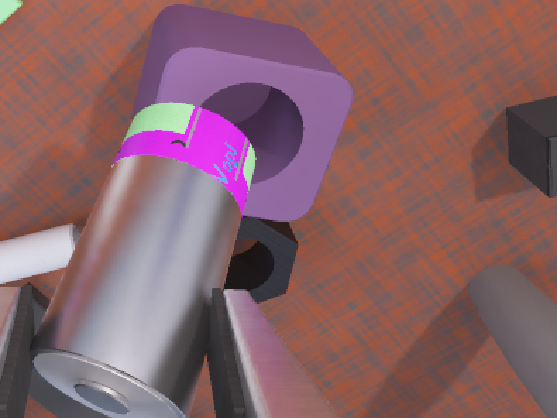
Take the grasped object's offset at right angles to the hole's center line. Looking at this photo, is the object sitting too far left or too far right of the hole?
It's sitting too far left.
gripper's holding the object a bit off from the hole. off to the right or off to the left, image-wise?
to the left
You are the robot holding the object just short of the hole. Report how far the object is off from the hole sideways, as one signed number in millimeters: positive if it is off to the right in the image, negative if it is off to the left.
-14.9 mm
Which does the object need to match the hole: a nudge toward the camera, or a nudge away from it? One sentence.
It needs a nudge away from the camera.
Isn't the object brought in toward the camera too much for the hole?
Yes
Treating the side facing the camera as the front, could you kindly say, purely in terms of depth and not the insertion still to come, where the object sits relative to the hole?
In front of it
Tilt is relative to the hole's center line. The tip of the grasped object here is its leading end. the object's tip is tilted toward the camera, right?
yes
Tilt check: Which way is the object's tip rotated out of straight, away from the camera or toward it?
The tip is rotated 16° toward the camera.
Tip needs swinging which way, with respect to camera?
Away from the camera.
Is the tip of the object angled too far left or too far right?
Too far right
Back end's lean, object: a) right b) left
b
